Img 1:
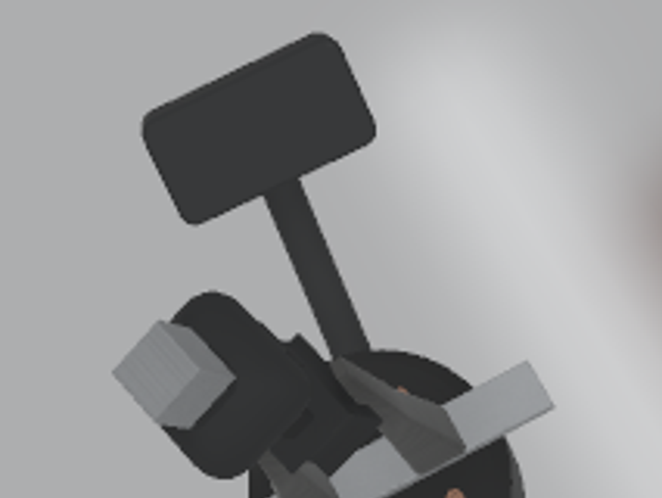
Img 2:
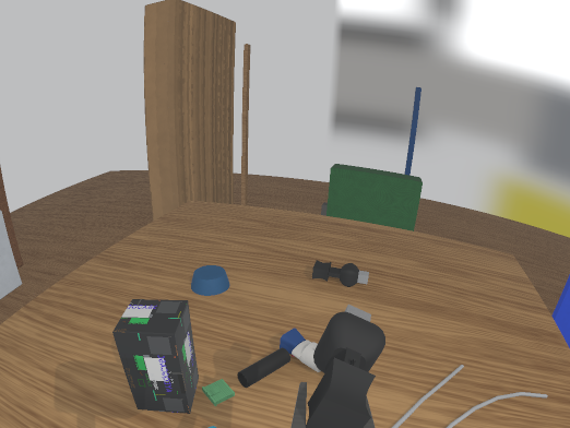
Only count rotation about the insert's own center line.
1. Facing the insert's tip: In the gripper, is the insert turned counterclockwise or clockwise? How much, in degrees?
counterclockwise, 16 degrees

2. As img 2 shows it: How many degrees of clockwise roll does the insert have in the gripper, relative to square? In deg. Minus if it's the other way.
16

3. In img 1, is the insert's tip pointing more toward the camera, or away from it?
toward
